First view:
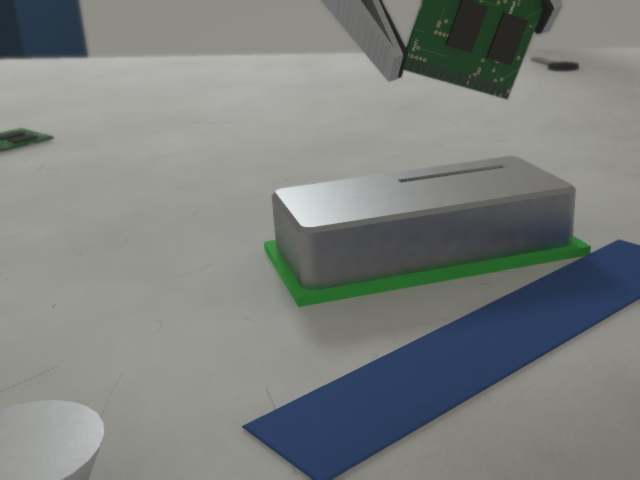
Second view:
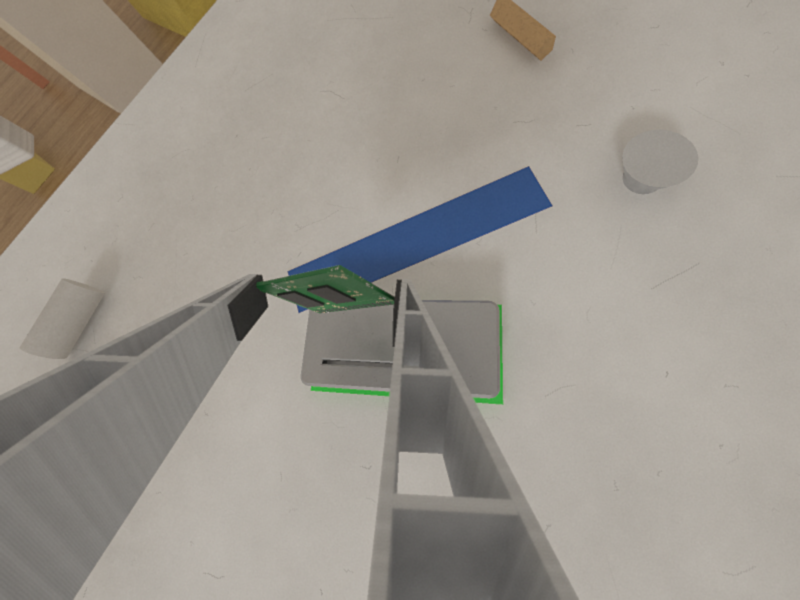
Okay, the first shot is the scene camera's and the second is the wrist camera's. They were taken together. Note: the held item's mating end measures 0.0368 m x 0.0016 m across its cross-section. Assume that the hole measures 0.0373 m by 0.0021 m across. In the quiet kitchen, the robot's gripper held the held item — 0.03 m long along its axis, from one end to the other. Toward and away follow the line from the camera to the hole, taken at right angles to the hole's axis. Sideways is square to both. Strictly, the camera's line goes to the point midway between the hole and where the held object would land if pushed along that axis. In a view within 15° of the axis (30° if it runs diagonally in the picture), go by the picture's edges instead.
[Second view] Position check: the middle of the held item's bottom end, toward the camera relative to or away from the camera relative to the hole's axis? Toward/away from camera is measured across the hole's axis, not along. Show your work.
The second view: leading end at (356, 307), hole at (360, 363)
The first view: leading end at (454, 84), hole at (453, 173)
Let g be the gap along the axis, d the offset away from the second view's camera, and s the offset downward in the second view
s ≈ -19.8 mm
In the second view it looks 6.2 mm out along the axis: 0.32 g + 0.93 d + 0.19 s = 6.2
In the first view it looks 26.1 mm out along the axis: 0.95 g + 0.02 d + 0.3 s = 26.1
Solving: g = 33.7 mm, d = -0.9 mm
Final answer: Toward
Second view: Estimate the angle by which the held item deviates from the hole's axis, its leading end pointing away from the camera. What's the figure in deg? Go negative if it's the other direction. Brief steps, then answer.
If it were straight, the held item would be seen about 23° from end-on
It's seen about 43° from end-on
Its tail end leans 43 - 23 = 20° away from the camera, so its leading end points toward the camera
Final answer: -20
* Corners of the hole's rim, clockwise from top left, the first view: (399, 180), (502, 165), (505, 166), (402, 181)
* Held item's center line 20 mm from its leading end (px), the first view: (479, 17)
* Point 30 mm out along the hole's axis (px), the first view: (453, 83)
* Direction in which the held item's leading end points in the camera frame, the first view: [-0.30, 0.90, 0.32]
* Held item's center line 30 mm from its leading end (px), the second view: (292, 277)
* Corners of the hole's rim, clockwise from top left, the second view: (321, 359), (400, 363), (400, 368), (321, 363)
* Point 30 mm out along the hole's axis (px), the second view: (334, 357)
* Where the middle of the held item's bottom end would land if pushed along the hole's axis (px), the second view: (380, 324)
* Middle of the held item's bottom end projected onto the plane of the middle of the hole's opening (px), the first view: (454, 192)
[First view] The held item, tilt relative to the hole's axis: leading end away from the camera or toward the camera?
Toward
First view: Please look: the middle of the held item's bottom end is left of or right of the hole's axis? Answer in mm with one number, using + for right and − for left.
0.3
